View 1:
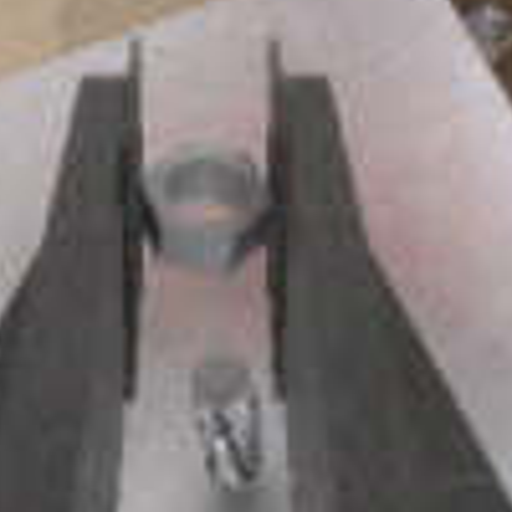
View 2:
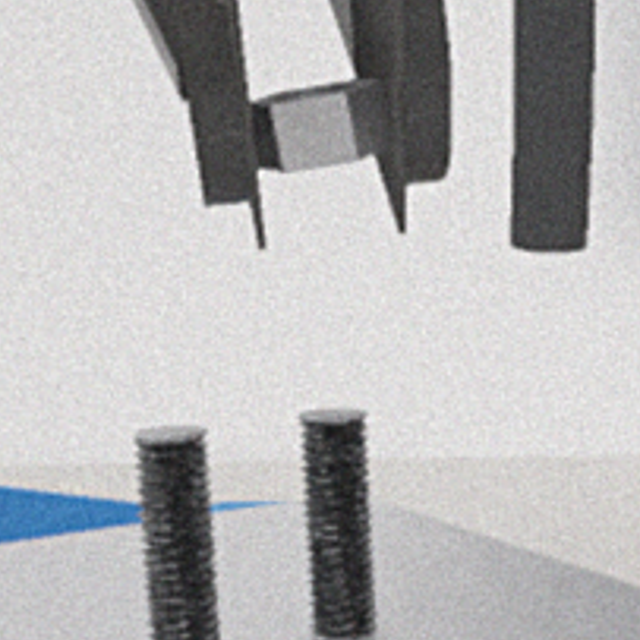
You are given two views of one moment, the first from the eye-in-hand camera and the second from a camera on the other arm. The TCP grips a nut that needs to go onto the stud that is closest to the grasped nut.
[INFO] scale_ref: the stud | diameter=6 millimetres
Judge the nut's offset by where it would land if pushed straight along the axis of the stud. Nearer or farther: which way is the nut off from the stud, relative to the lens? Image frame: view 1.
Farther

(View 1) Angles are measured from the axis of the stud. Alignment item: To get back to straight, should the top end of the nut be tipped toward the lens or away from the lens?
The top end should be tipped 8° toward the lens.

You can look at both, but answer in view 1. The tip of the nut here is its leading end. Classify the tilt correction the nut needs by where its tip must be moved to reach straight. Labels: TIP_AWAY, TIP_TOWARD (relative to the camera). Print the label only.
TIP_AWAY

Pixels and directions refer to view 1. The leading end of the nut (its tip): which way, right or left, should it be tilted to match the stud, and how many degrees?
Right, 11°
